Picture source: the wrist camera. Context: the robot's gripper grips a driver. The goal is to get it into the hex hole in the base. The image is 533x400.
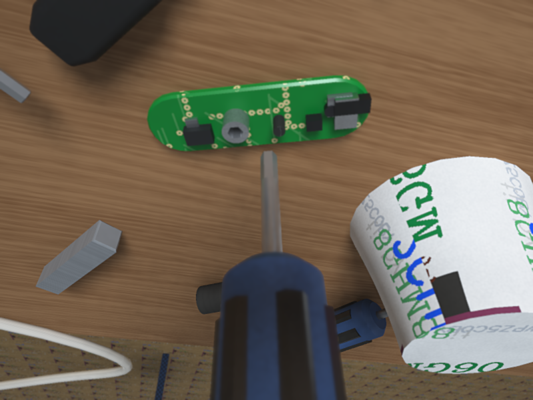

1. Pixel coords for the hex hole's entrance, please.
(235, 132)
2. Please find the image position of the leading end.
(268, 155)
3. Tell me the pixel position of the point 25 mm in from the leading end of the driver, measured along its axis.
(271, 231)
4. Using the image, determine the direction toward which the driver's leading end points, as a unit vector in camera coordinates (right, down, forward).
[-0.02, -0.75, 0.66]
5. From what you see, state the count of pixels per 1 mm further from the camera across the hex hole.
2.7
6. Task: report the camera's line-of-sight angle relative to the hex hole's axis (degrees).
39 degrees
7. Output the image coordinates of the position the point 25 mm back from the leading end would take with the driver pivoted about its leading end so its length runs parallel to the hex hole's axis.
(269, 231)
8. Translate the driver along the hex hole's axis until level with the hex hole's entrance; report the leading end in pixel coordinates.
(268, 125)
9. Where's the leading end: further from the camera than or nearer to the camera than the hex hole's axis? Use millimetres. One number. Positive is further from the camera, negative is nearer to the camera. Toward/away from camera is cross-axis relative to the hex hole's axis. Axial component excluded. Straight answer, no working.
-3.0
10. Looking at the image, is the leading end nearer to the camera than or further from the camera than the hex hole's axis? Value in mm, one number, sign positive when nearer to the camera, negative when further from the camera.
3.0
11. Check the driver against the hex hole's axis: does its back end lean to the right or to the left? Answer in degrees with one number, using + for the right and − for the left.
1
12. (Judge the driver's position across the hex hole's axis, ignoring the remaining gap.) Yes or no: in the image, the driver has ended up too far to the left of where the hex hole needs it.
No
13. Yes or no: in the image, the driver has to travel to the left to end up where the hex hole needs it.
Yes
